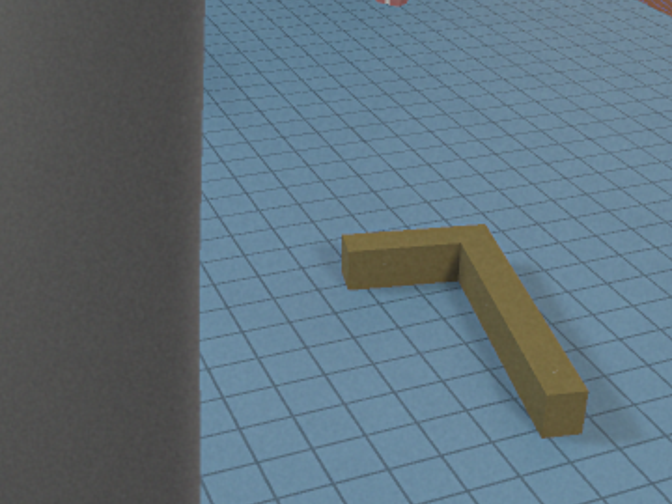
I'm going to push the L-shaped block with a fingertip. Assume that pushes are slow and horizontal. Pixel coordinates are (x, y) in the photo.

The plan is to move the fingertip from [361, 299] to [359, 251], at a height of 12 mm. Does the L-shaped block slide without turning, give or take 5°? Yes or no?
No

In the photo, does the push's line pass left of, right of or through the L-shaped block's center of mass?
Left of it

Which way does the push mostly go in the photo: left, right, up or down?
up
